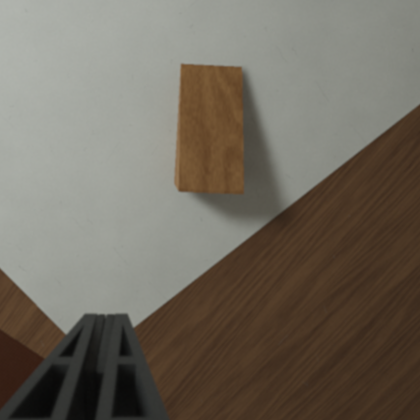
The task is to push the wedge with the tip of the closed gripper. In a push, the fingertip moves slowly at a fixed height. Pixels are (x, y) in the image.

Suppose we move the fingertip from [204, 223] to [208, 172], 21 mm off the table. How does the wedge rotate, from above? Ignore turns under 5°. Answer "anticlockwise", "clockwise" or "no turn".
no turn
